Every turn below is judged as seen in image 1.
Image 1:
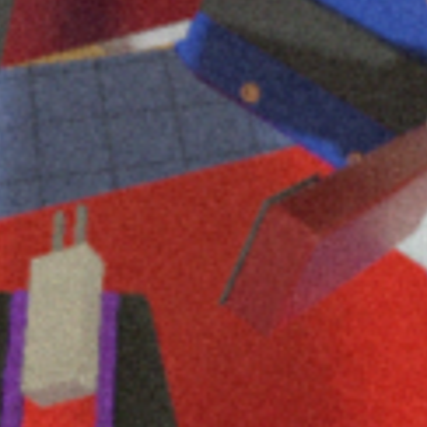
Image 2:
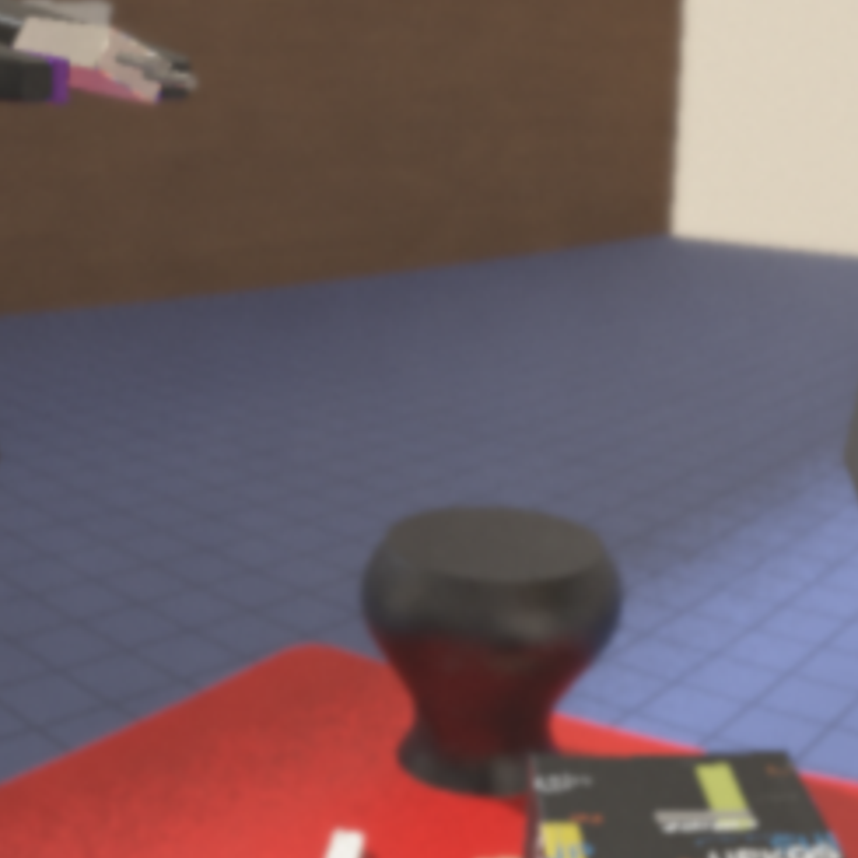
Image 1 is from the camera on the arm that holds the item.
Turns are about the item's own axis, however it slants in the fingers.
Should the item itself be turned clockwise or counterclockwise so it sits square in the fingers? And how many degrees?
Clockwise, 27 deg
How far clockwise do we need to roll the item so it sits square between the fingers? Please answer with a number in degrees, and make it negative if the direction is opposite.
27
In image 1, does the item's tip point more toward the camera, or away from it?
Away
